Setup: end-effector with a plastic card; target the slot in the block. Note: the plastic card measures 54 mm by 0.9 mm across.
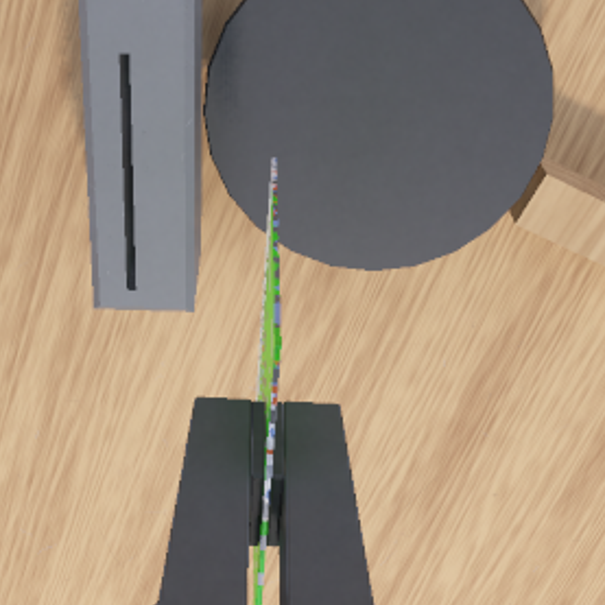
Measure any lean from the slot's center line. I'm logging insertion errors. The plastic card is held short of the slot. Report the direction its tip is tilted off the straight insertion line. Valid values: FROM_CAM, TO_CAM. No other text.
FROM_CAM
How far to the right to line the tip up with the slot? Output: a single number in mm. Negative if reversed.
-31.9
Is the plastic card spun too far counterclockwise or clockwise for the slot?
Clockwise
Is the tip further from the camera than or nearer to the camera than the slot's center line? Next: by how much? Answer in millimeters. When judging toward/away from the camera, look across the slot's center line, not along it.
10.4 mm further
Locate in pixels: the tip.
[265, 279]
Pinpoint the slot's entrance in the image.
[128, 178]
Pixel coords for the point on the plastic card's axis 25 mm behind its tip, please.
[265, 330]
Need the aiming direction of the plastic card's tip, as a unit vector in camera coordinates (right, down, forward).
[-0.06, -0.44, 0.90]
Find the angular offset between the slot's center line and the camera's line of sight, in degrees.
24
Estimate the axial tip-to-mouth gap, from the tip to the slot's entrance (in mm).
18.7
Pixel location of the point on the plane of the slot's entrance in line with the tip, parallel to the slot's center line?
[266, 241]
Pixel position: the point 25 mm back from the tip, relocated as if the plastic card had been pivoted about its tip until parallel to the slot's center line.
[265, 338]
